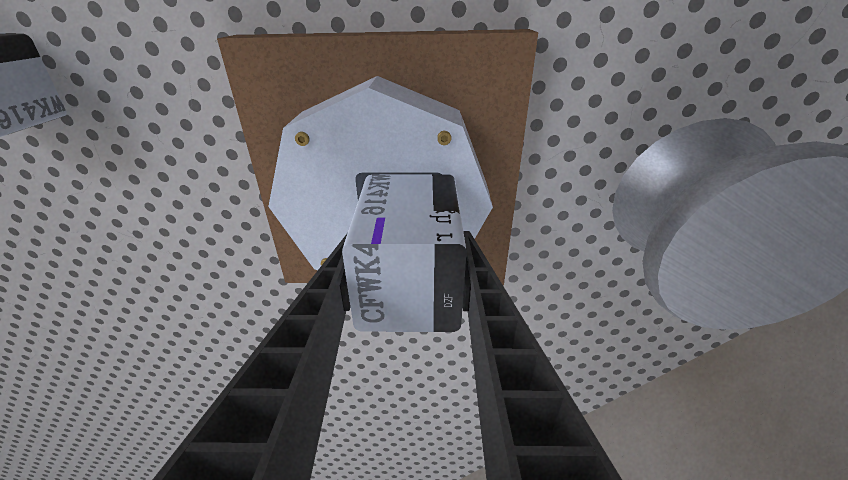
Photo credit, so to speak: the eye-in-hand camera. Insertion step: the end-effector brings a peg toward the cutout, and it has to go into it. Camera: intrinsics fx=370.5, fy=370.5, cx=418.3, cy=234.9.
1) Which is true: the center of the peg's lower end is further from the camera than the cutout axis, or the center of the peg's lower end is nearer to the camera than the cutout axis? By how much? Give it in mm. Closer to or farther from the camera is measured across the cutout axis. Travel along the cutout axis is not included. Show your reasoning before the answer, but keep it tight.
Leading end at (411, 214), cutout at (401, 212)
Gap along the axis ≈ 2.4 mm
Pushed straight in, it lands at (411, 211)
Its miss has a component of 2.1 px nearer to the camera
Scale that way ≈ 2.0 px/mm
Offset = 2.1 / 2.0 = 1.0 mm
Final answer: Nearer, 1.0 mm

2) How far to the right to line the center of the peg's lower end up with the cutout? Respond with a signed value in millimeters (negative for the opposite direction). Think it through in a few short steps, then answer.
Leading end at (411, 214), cutout at (401, 212)
Gap along the axis ≈ 2.4 mm
Pushed straight in, it lands at (411, 211)
Its miss has a component of 9.8 px to the right
Scale that way ≈ 2.29 px/mm
Offset = 9.8 / 2.29 = 4.3 mm
Final answer: -4.3

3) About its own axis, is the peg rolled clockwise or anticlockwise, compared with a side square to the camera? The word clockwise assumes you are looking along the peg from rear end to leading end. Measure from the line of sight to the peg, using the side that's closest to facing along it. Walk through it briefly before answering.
Across its leading end, its midline runs from (368, 214) to (453, 214)
Square to the camera, that would run from (368, 211) to (453, 217)
So it's rolled about 5° anticlockwise
Final answer: Anticlockwise

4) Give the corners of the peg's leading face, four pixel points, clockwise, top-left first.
(364, 174), (455, 174), (452, 249), (371, 249)

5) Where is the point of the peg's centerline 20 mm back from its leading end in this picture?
(409, 240)

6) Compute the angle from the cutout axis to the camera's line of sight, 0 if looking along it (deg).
30°

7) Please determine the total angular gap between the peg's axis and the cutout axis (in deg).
2°
